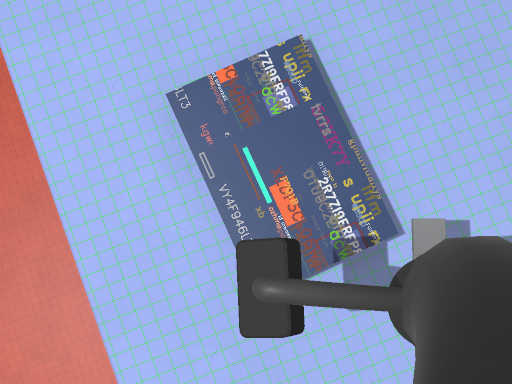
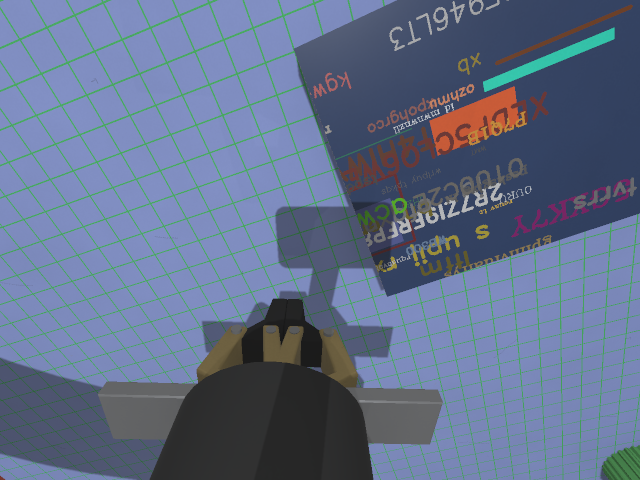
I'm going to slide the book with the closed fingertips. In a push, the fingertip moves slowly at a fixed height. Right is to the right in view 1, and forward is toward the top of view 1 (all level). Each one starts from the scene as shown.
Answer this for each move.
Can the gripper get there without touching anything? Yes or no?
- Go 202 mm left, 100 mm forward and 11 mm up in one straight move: Yes
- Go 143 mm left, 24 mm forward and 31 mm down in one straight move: No
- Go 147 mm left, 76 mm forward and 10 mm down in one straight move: No
